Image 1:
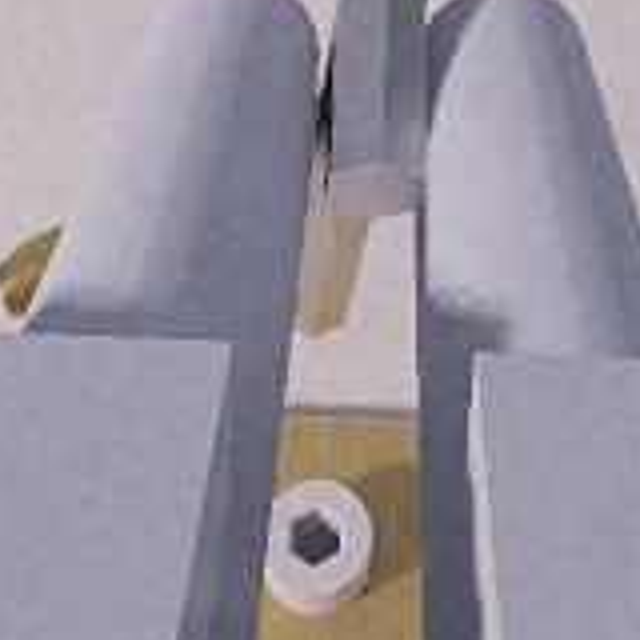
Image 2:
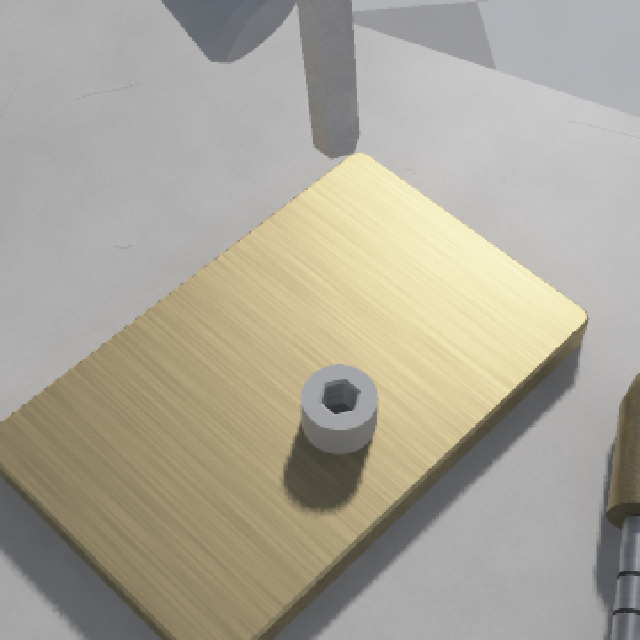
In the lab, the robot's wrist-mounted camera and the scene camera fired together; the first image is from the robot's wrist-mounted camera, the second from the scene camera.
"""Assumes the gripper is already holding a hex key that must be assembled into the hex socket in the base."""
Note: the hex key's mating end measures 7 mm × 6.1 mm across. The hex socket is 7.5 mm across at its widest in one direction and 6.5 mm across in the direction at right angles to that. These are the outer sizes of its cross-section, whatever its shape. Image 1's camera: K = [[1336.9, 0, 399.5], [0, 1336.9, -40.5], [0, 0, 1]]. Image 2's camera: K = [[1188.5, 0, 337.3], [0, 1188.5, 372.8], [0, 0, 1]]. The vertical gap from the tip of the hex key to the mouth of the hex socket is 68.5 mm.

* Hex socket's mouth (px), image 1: x=316, y=535
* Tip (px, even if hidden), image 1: x=313, y=307
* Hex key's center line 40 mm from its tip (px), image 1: x=370, y=51
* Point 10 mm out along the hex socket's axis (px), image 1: x=316, y=508
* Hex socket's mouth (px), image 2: x=339, y=396
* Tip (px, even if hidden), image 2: x=336, y=142
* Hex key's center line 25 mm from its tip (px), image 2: x=325, y=17
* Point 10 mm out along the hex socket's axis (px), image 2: x=340, y=368
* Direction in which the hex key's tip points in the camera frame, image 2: [0.06, 0.46, 0.88]
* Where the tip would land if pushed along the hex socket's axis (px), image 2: x=334, y=391
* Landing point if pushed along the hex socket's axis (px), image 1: x=313, y=547
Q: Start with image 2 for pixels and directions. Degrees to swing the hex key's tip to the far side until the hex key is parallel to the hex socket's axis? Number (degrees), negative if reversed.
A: -5
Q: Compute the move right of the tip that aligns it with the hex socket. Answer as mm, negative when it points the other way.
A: 1
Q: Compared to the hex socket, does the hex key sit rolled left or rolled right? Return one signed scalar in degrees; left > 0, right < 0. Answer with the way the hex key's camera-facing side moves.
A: 0
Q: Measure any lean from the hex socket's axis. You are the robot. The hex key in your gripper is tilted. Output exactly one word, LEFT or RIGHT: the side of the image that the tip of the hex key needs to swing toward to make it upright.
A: LEFT
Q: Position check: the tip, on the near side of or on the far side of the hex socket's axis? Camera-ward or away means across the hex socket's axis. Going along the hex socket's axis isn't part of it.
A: Far side
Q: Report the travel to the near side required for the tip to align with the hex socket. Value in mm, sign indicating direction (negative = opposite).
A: 1
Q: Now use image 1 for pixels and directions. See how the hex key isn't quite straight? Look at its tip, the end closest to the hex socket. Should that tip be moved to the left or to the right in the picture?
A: Right
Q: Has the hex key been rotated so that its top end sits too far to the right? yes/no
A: yes
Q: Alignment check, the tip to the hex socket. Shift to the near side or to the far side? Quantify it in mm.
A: Far side, 2 mm
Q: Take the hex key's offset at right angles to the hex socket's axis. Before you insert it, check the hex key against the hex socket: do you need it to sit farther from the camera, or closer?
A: Farther
